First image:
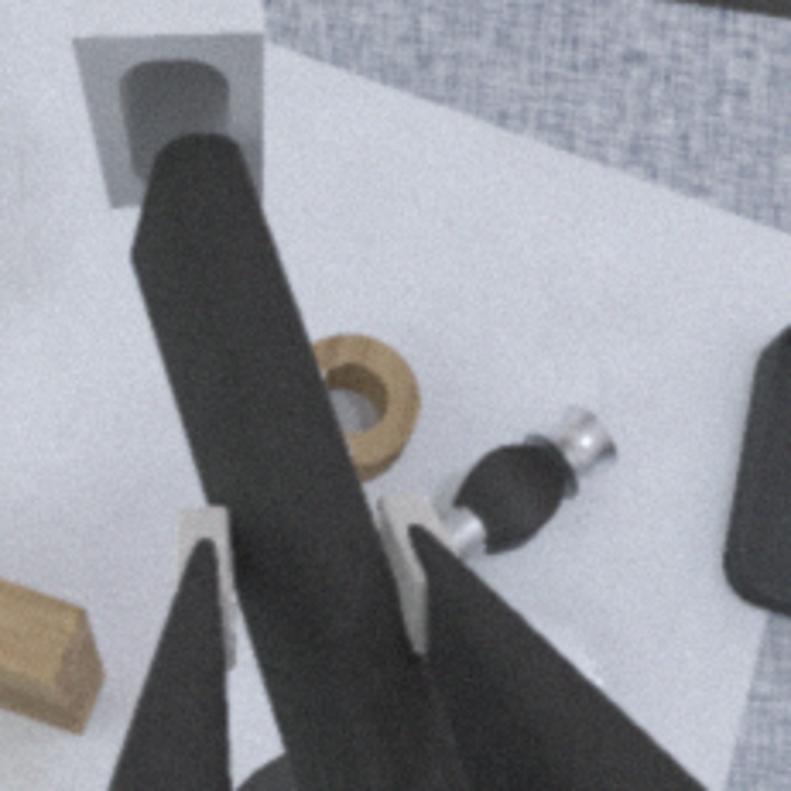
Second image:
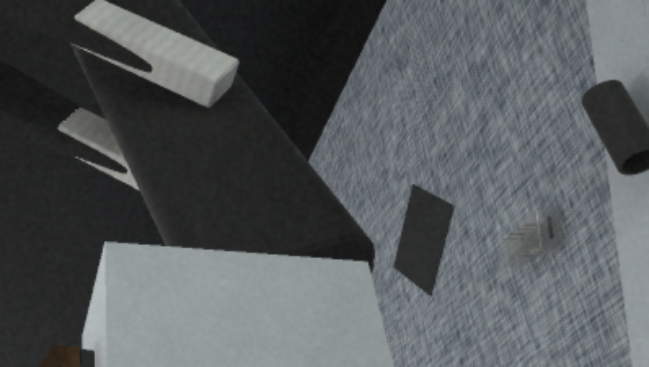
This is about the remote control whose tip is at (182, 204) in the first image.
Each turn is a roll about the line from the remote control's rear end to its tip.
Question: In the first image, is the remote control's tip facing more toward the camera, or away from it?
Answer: away

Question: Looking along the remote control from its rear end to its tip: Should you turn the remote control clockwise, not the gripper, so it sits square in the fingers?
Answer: no

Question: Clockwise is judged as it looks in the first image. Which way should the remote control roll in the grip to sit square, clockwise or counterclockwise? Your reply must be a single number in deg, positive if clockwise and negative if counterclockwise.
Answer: -17

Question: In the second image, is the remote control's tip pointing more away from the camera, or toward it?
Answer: toward

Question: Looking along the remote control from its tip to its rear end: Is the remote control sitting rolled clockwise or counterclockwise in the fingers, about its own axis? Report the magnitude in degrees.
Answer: counterclockwise, 17°
